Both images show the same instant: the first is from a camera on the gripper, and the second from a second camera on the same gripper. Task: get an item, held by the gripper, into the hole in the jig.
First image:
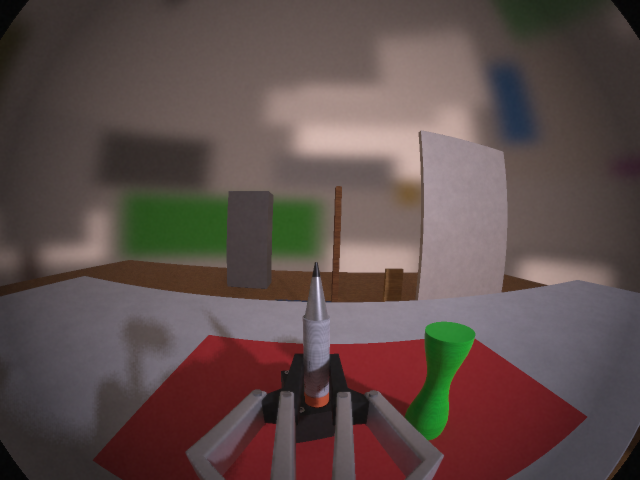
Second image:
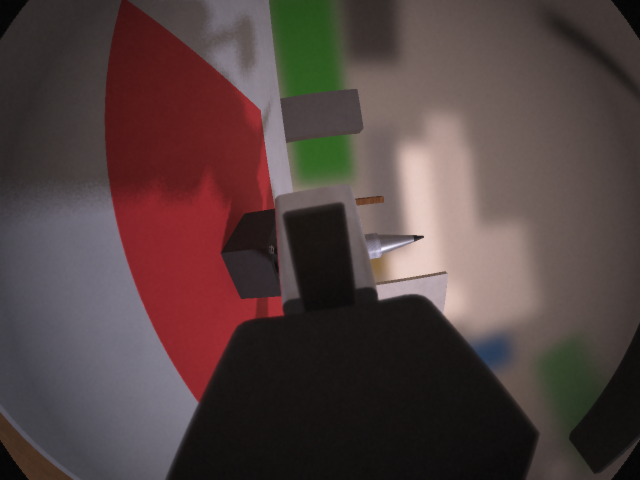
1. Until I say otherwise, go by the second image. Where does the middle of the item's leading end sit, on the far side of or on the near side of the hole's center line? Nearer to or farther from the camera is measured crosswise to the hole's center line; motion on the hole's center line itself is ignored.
Near side
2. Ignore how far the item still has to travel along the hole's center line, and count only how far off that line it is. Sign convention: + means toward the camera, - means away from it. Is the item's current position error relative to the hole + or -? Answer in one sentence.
The error is +.
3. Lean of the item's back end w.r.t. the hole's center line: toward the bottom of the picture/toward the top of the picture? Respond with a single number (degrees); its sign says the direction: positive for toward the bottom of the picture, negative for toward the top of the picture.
-3
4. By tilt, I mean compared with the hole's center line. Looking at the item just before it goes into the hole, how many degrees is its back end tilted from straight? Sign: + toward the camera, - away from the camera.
-2°
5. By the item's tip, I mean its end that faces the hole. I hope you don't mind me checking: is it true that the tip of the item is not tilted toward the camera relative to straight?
No
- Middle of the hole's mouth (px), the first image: [317, 399]
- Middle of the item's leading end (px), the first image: [316, 400]
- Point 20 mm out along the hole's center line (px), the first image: [318, 380]
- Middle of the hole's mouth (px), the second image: [277, 259]
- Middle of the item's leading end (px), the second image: [280, 261]
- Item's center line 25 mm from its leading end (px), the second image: [315, 255]
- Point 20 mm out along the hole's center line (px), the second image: [304, 256]
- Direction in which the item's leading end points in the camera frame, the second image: [-0.99, 0.16, 0.02]
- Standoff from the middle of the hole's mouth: 3.2 mm
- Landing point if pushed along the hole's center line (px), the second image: [275, 261]
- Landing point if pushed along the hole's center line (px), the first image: [316, 403]
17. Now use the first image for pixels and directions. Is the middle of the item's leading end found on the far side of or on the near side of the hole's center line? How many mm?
Near side, 5.0 mm
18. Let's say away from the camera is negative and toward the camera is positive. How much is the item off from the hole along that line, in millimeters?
+5.0 mm
